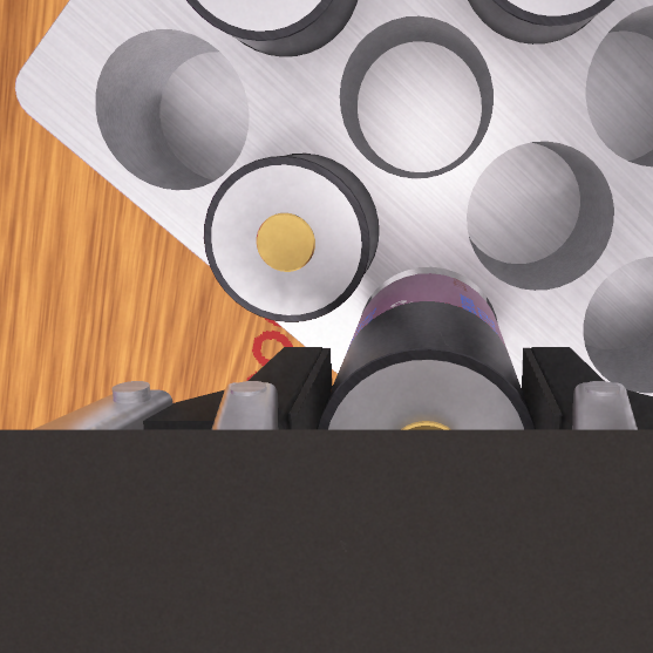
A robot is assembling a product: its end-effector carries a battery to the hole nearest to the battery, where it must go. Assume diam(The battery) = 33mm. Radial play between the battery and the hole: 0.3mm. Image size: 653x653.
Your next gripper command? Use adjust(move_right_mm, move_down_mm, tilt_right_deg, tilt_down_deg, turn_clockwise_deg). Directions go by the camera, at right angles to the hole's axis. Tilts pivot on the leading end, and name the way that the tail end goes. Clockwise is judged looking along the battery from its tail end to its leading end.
adjust(0.1, 0.1, 0, 0, 0)
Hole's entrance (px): [428, 336]
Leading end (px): [428, 344]
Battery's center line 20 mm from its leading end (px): [427, 371]
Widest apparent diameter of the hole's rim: 141 px
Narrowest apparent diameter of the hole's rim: 135 px
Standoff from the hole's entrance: 7.1 mm
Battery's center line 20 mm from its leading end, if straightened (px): [427, 371]
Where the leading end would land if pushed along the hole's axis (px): [428, 336]
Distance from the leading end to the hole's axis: 0.1 mm
